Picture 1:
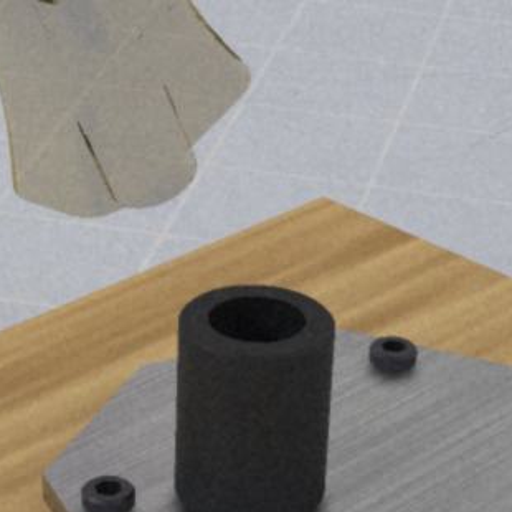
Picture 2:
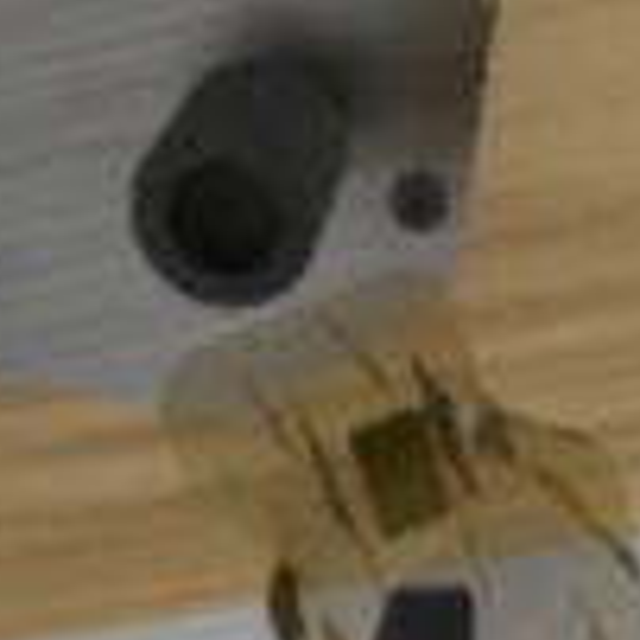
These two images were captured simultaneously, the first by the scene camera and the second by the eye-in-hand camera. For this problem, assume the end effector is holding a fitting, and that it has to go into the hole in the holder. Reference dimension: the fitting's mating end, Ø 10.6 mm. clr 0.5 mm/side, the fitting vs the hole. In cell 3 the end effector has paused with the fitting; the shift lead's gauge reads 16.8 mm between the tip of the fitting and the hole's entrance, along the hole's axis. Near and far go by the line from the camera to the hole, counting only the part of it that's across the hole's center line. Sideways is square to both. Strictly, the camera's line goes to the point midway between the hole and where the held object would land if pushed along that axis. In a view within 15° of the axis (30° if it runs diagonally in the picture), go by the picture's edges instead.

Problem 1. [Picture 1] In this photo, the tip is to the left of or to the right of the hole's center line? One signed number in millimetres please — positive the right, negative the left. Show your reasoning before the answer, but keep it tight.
Tip at (154, 178), hole at (256, 319)
Gap along the axis ≈ 16.8 mm
Pushed straight in, it lands at (152, 309)
Its miss has a component of 105.2 px to the left
Scale that way ≈ 8.54 px/mm
Offset = 105.2 / 8.54 = 12.3 mm
Final answer: -12.3

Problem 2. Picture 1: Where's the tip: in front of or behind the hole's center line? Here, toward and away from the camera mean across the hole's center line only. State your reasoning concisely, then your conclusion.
Picture 1: tip at (154, 178), hole at (256, 319)
Picture 2: tip at (303, 370), hole at (223, 219)
Let g be the gap along the axis, d the offset away from picture 1's camera, and s the offset to the right in picture 1
s ≈ -12.3 mm
In picture 1 it looks 15.4 mm out along the axis: 0.88 g + 0.47 d + 0.01 s = 15.4
In picture 2 it looks 8.3 mm out along the axis: 0.38 g + 0.92 d - 0.05 s = 8.3
Solving: g = 16.9 mm, d = 1.4 mm
Final answer: Behind

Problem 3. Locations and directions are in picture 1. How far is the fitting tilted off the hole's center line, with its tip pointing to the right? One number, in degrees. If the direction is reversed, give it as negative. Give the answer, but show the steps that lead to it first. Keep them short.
Tip at (154, 178)
20 mm back along its center line: (91, 38)
If it were straight, that would be at (157, 11)
The difference has a component of 63.6 px to the left
At about 9.25 px/mm, that's 63.6 / 9.25 = 6.9 mm
Its back end leans asin(6.9 / 20) = 20° that way, so its tip points to the right
Final answer: 20

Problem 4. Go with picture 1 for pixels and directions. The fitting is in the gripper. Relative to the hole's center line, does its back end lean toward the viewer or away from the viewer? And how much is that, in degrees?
Toward, 14°
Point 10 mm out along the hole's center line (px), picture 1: (260, 242)
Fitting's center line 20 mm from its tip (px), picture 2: (371, 463)
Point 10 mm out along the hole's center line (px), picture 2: (204, 257)
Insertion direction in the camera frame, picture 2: [0.00, -0.53, 0.85]
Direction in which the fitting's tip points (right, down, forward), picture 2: [-0.41, -0.50, 0.77]
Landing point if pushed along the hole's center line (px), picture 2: (327, 301)
